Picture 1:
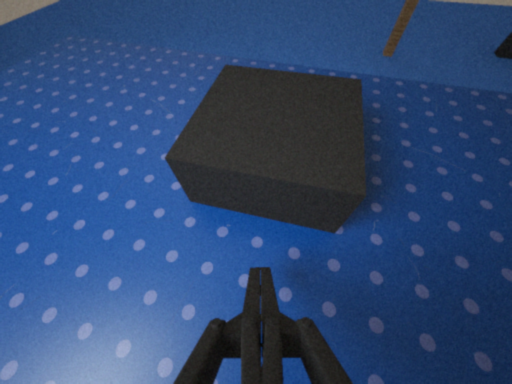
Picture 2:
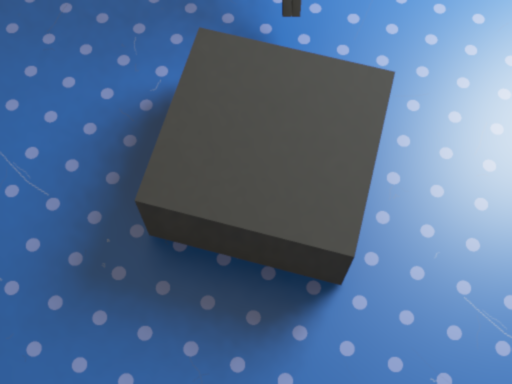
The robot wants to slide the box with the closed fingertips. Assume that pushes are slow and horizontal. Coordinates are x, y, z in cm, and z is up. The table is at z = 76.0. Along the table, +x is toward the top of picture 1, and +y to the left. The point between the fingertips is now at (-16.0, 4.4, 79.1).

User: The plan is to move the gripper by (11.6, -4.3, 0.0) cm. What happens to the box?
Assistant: It slides, and turns counterclockwise by about 20° (seen from above).
